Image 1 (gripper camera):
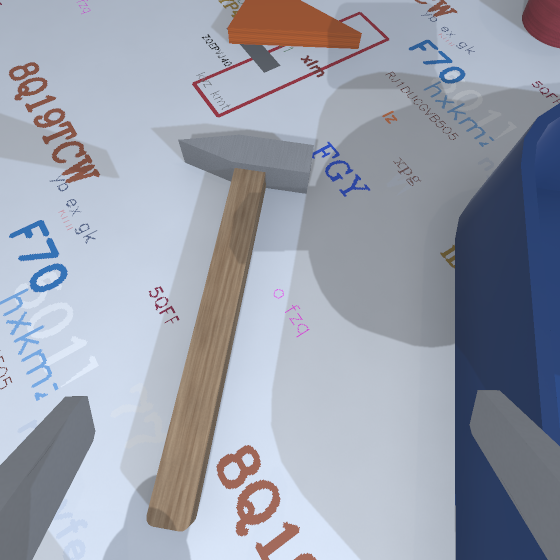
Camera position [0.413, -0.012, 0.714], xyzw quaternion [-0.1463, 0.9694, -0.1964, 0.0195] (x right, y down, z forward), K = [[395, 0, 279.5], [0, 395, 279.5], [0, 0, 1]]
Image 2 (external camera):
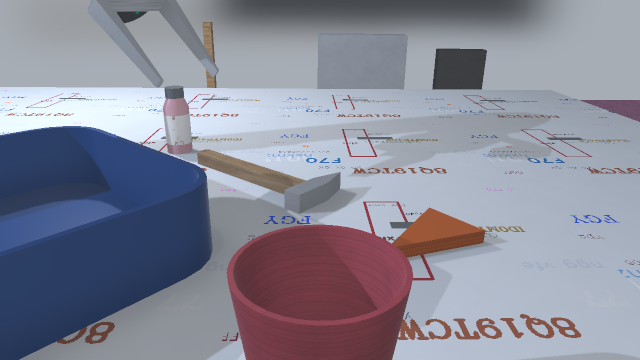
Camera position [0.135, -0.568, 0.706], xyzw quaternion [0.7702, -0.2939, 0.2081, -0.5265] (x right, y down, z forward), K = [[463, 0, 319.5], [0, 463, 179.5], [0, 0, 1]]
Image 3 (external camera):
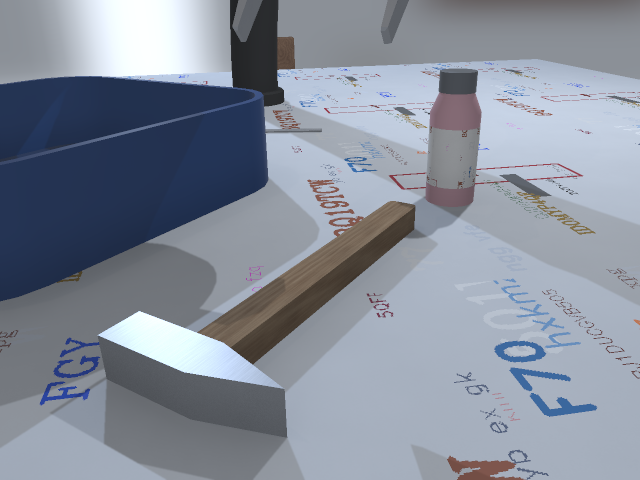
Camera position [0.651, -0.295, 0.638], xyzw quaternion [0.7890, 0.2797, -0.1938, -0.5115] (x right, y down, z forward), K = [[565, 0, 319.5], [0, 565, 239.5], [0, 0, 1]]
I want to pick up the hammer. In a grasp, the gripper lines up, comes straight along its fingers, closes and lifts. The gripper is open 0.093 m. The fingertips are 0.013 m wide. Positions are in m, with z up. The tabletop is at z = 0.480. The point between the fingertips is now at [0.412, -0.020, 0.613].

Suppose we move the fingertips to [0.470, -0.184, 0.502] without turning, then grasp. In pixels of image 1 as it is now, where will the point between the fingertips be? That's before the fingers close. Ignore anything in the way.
[266, 152]

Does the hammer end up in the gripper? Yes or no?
No

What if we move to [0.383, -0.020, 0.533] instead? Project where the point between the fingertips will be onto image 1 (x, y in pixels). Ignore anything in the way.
[345, 447]

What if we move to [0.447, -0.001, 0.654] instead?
[14, 448]

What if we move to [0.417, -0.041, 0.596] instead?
[286, 340]
